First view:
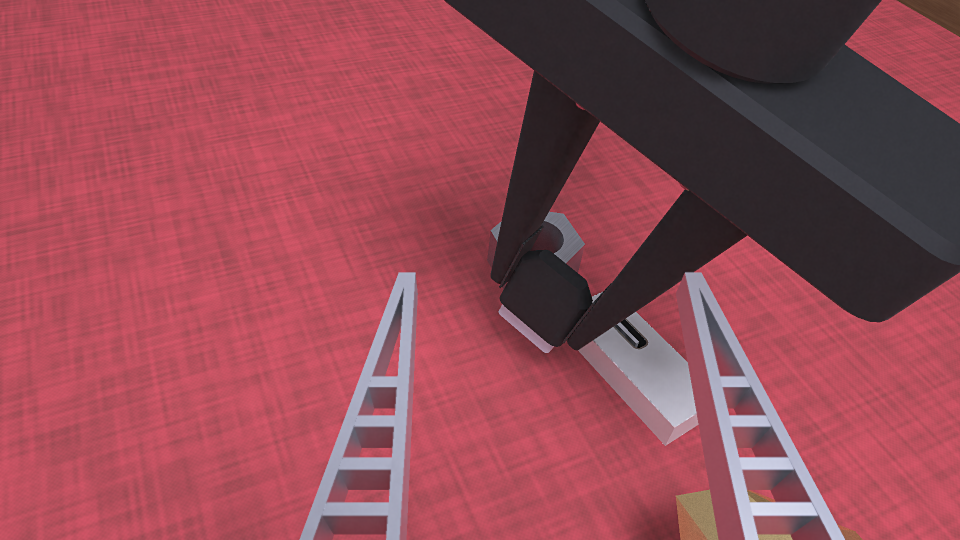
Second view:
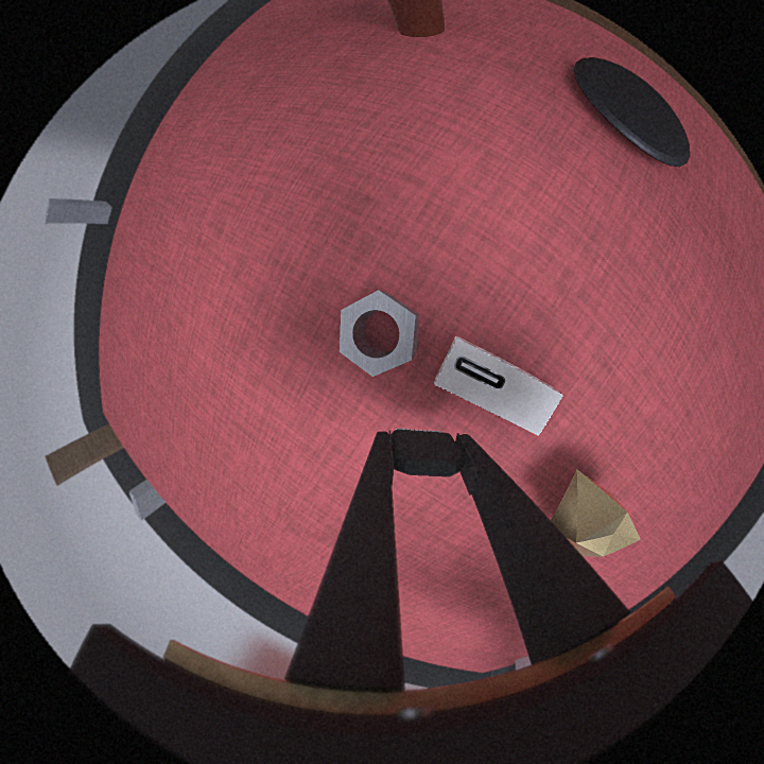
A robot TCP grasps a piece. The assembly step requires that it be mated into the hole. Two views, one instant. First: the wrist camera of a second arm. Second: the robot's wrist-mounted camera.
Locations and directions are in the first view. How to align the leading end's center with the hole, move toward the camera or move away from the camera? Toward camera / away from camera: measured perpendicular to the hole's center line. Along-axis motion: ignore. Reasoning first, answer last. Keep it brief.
The first view: leading end at (525, 329), hole at (621, 324)
The second view: leading end at (419, 434), hole at (480, 373)
Let g be the gap along the axis, d the offset away from the first view's camera, and s the offset to the right in the first view
s ≈ -37.8 mm
In the first view it looks -14.8 mm out along the axis: 0.67 g + 0.74 d + 0.07 s = -14.8
In the second view it looks 16.2 mm out along the axis: 0.26 g - 0.94 d + 0.21 s = 16.2
Solving: g = 7.8 mm, d = -23.5 mm
Answer: away
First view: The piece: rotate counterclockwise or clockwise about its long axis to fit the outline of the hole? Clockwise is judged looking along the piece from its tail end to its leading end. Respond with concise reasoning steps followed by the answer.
Across its leading end, its midline runs from (500, 309) to (550, 351)
Matched to the hole, that would run from (507, 305) to (543, 355)
So it's rolled about 18° counterclockwise
Answer: clockwise
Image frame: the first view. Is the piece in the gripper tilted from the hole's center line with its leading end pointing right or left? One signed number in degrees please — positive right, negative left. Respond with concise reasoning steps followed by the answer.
Leading end at (525, 329)
30 mm back along its center line: (553, 284)
If it were straight, that would be at (534, 280)
The difference has a component of 19.4 px right
At about 2.65 px/mm, that's 19.4 / 2.65 = 7.3 mm
Its tail end leans asin(7.3 / 30) = 14° that way, so its leading end points left
Answer: -14
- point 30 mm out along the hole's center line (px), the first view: (637, 276)
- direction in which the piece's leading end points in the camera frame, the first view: [-0.31, 0.64, 0.71]
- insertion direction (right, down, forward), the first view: [-0.07, 0.69, 0.72]
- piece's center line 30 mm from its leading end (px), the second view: (427, 459)
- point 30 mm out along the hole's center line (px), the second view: (488, 390)
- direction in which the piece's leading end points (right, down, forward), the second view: [0.01, -0.17, 0.99]
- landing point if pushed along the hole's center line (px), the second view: (421, 428)
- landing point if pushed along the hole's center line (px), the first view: (522, 341)
